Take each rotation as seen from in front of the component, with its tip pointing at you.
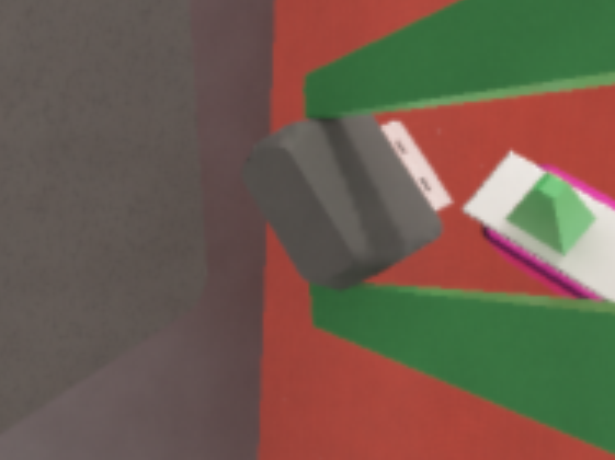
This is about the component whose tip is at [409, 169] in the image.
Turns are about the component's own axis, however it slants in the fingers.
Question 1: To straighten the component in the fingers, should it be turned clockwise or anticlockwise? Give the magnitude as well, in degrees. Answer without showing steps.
Anticlockwise, 27°
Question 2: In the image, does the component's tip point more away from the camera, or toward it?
Away
